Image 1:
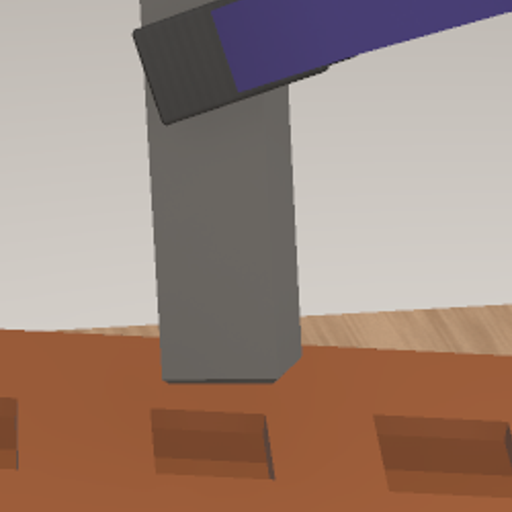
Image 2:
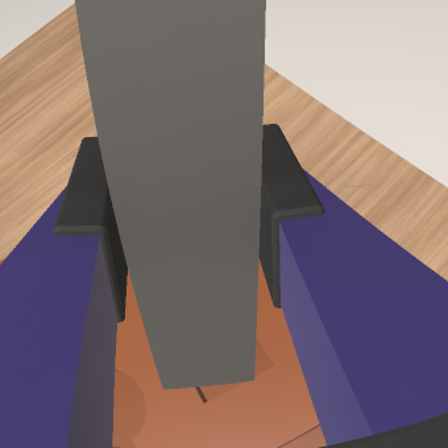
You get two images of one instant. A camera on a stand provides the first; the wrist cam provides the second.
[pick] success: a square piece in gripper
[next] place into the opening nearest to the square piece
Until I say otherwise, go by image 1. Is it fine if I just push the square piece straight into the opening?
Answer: No. Tilt the square piece's tail end 10° right and 21° to the near side, pivoting on its tip. Twist it 18° counterclockwise, as seen from its tail end. Move the square piece 2 mm left. Then slide it straight in.
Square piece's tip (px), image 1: [233, 373]
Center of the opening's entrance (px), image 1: [211, 443]
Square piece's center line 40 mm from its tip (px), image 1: [220, 143]
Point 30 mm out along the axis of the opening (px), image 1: [229, 297]
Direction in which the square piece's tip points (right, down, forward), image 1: [0.08, 0.98, 0.17]
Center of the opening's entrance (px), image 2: [220, 352]
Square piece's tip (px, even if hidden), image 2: [204, 350]
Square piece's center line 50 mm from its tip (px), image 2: [188, 218]
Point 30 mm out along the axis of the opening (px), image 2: [175, 329]
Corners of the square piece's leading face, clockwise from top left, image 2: [163, 322], [237, 315], [249, 379], [168, 386]
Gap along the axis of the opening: 15 mm
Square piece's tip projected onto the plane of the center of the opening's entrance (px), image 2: [223, 359]
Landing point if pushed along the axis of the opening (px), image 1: [224, 444]

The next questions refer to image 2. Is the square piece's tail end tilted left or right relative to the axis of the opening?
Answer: Right

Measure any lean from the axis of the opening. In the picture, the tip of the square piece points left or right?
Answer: left
